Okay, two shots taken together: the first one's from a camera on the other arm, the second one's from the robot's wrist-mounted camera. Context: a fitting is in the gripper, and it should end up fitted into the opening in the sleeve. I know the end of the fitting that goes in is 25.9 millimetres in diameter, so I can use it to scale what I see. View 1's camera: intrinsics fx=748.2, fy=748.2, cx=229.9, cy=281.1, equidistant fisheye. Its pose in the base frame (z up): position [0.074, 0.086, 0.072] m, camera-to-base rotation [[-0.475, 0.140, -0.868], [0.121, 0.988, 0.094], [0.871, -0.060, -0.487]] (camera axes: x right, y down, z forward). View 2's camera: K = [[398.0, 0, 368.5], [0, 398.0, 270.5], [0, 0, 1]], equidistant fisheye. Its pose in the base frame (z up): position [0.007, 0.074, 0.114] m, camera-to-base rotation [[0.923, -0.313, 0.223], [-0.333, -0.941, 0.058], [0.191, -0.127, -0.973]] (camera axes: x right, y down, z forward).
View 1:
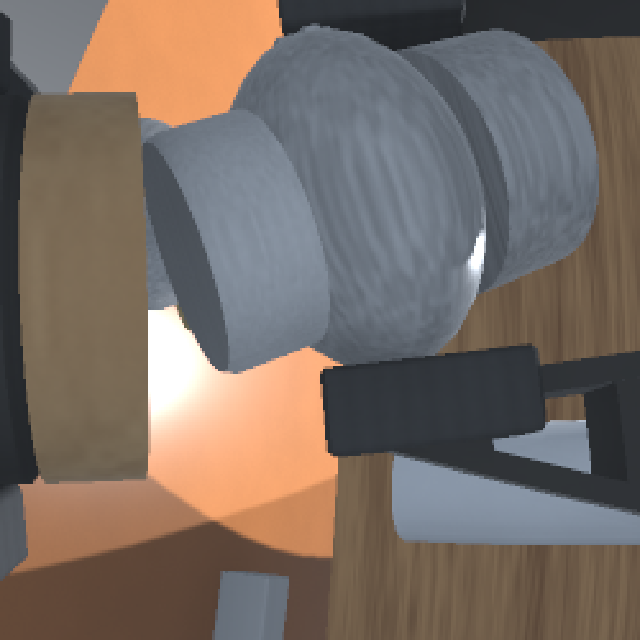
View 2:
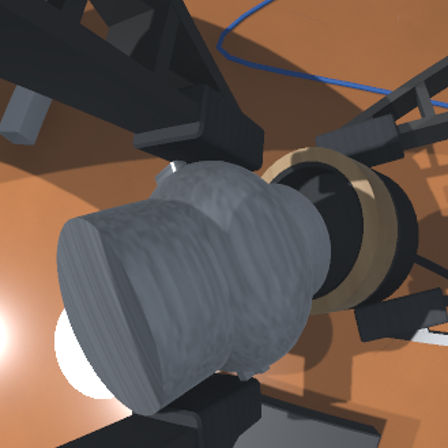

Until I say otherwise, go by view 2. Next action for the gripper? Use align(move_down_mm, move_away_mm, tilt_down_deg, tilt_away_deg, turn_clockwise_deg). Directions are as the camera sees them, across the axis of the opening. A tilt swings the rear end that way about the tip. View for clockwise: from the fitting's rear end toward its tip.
align(-3.4, -1.2, -17, 3, 0)

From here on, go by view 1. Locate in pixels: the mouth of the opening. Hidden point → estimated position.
(135, 285)

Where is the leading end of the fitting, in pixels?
(181, 258)

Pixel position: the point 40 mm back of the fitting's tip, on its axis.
(495, 154)

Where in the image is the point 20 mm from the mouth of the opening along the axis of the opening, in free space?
(331, 280)

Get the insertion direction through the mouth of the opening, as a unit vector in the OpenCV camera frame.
[-0.98, 0.03, -0.17]

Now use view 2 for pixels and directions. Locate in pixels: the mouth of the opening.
(301, 230)

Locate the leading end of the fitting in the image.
(281, 243)

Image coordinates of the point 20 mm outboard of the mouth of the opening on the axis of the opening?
(235, 220)

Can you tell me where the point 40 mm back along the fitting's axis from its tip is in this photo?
(116, 314)

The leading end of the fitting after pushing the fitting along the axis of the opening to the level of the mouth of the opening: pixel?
(295, 244)

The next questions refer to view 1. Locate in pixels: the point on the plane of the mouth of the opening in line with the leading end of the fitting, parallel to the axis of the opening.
(133, 259)
